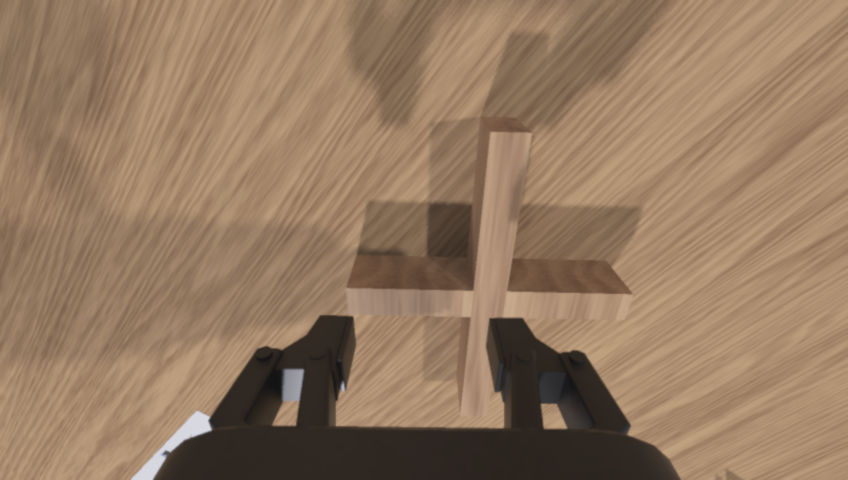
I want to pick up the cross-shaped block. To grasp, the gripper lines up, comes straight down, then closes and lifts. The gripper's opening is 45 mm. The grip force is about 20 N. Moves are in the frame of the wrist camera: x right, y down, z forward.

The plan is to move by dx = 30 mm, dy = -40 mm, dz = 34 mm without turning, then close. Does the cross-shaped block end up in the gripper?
Yes
